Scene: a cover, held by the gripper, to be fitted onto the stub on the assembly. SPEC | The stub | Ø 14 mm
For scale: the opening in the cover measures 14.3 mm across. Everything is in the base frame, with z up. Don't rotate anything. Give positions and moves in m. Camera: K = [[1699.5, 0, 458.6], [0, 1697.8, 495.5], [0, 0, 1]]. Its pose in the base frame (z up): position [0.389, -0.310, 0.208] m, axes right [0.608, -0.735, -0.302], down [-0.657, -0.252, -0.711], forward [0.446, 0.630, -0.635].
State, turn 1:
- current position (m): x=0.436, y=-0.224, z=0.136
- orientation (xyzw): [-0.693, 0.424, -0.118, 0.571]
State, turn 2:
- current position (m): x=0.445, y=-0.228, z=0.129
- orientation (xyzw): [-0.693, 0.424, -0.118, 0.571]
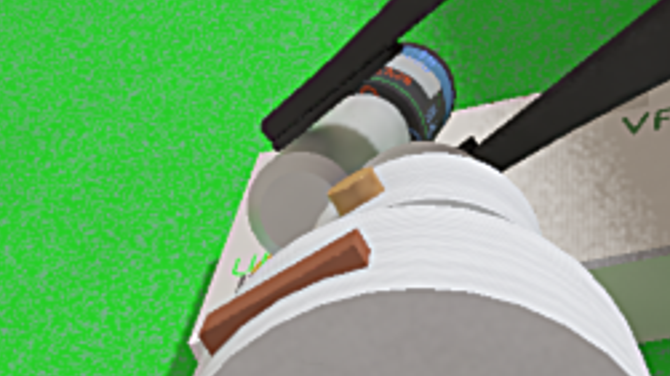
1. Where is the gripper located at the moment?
x=0.445, y=-0.228, z=0.129
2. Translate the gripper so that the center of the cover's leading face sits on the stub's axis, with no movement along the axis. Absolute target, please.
x=0.437, y=-0.216, z=0.134
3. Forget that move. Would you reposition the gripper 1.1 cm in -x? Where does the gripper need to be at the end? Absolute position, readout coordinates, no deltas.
x=0.434, y=-0.228, z=0.129
